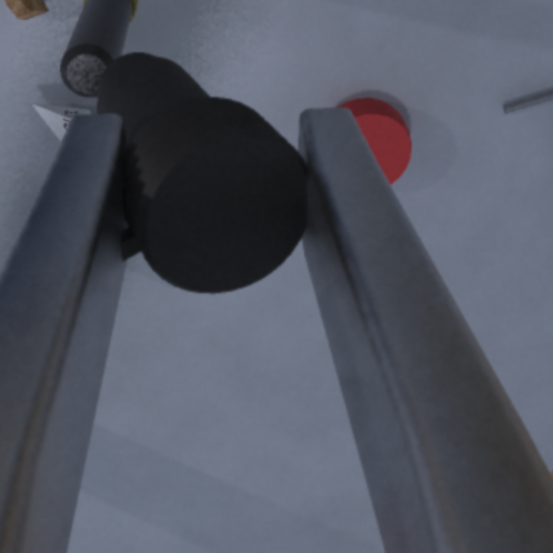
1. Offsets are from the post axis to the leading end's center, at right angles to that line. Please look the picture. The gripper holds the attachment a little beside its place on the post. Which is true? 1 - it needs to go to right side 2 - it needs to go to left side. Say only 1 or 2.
2
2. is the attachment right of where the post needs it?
yes
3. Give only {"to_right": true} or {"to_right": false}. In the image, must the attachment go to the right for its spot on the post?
{"to_right": false}
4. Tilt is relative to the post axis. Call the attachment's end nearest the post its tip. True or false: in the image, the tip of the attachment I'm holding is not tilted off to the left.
False
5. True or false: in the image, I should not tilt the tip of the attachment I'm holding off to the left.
True
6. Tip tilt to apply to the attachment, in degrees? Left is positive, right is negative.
-16°
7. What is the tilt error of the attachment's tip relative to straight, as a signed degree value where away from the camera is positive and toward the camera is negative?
+7°
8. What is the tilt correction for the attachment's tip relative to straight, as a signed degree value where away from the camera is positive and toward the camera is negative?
-7°
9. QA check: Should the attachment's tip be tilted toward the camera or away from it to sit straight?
The tip should be tilted 7° toward the camera.
